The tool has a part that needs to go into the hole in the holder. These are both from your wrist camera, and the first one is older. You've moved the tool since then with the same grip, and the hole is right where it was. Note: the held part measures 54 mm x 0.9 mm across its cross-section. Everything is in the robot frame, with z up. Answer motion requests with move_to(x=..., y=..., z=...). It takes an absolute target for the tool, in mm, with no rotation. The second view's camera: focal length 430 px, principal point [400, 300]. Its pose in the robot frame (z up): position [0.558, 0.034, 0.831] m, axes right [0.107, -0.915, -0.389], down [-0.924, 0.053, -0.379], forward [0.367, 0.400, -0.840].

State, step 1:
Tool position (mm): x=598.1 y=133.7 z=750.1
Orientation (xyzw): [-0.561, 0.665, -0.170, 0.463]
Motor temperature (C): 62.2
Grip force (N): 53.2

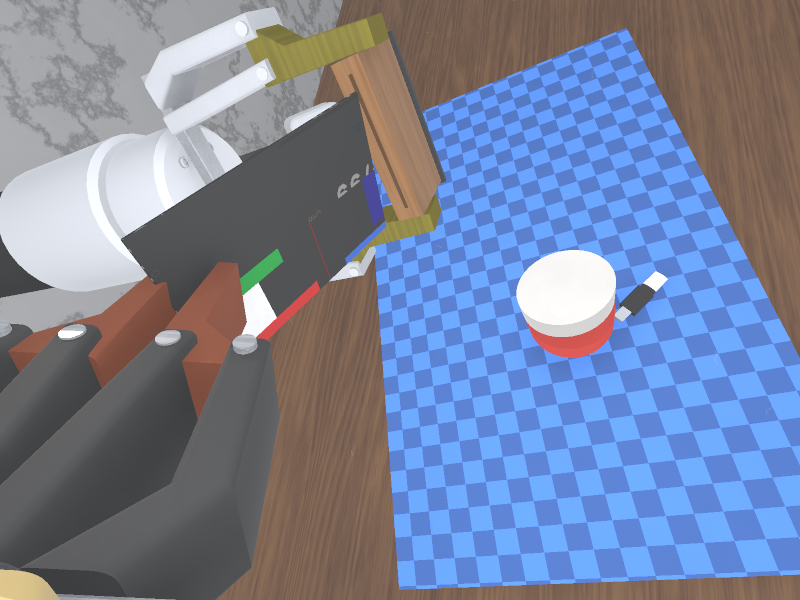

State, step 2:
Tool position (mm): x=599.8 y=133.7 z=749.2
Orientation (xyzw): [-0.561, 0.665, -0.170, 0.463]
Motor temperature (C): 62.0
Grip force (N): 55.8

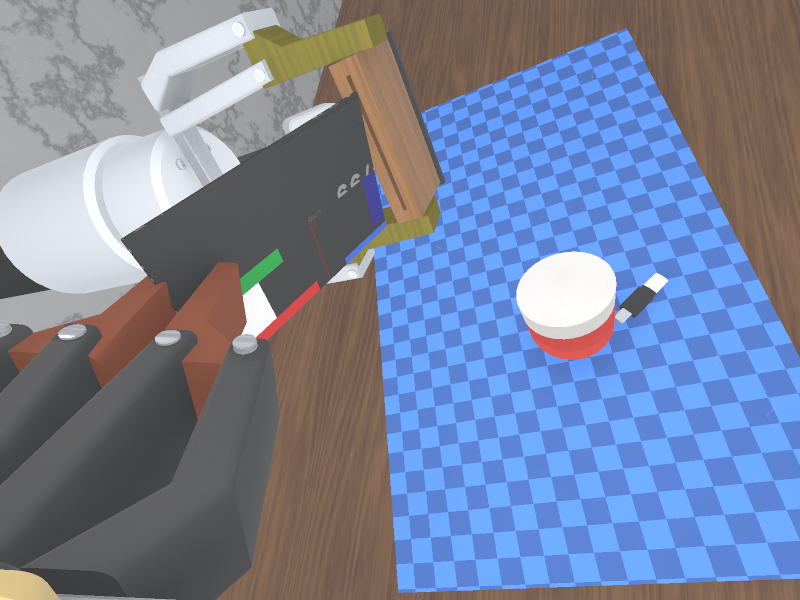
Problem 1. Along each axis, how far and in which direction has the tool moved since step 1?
x=1.7 y=0.0 z=-0.9
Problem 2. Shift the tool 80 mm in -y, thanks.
move_to(x=599.8, y=53.7, z=749.2)
